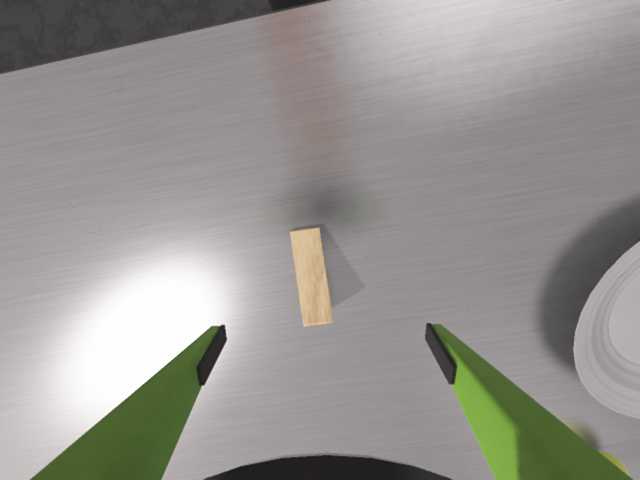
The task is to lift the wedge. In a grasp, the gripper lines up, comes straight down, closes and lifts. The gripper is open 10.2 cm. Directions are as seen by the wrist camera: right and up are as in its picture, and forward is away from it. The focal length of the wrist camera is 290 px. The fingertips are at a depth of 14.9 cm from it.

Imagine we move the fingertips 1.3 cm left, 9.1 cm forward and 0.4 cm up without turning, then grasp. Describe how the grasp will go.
The fingers miss it, and close on air.
